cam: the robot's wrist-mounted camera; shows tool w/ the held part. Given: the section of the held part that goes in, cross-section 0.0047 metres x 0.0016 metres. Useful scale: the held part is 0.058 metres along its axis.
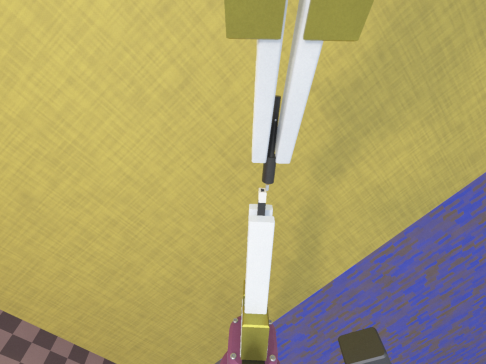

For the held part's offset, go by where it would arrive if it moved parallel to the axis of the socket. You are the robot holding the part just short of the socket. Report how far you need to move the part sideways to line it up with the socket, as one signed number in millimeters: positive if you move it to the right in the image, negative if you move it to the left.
-2.7 mm
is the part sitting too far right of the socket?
yes
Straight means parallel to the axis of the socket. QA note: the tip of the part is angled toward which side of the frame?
Left
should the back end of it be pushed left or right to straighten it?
left
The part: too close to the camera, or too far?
Too close
